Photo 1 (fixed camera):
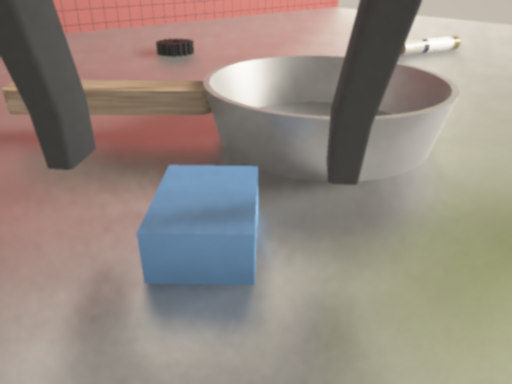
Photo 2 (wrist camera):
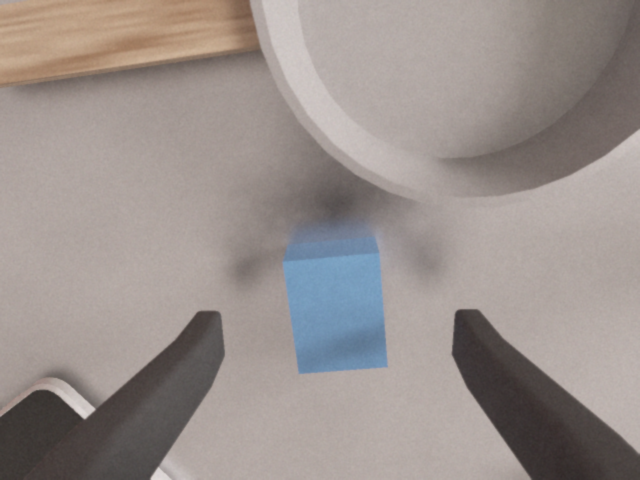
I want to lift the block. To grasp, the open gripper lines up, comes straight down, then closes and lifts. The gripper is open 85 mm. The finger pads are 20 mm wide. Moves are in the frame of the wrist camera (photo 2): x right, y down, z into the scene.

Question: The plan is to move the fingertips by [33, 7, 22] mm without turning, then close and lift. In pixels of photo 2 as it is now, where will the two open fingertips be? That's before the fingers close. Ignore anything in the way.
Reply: [312, 341] and [517, 340]

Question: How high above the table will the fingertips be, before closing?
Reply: 14 mm

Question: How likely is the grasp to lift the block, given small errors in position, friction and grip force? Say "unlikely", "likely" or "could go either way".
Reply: unlikely

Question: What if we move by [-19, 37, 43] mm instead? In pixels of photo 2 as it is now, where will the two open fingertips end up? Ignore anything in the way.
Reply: [202, 395] and [385, 395]
